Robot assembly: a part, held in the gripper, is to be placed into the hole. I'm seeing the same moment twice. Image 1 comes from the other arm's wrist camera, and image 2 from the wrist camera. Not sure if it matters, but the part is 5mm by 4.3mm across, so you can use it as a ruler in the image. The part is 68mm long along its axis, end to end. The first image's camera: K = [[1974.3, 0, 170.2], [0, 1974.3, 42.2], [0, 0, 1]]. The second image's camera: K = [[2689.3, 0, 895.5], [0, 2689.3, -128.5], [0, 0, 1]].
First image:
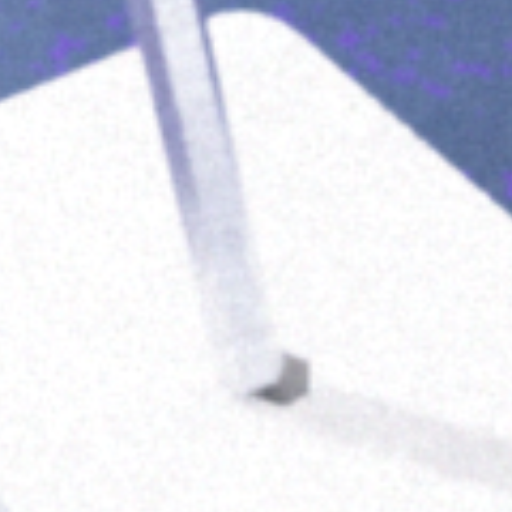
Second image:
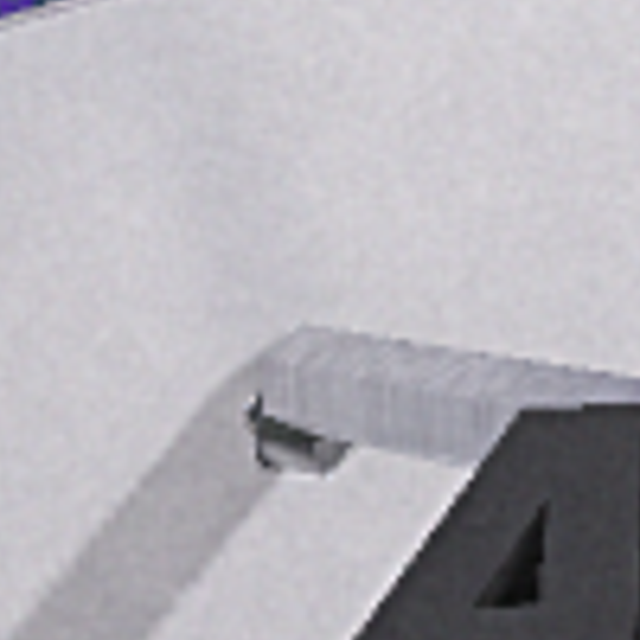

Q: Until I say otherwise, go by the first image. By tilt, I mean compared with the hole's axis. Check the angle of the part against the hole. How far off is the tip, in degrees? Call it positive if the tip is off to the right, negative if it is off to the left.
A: +11.6°
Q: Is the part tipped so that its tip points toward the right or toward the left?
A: Its tip points toward the right.
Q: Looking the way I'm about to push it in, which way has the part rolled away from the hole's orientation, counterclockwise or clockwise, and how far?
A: Clockwise, 14.1°.
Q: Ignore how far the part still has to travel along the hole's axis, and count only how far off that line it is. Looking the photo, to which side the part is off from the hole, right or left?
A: Left
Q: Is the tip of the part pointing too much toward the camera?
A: Yes
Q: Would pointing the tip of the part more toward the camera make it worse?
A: Yes
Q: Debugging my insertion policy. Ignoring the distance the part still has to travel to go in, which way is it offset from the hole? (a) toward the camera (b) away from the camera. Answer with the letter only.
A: a
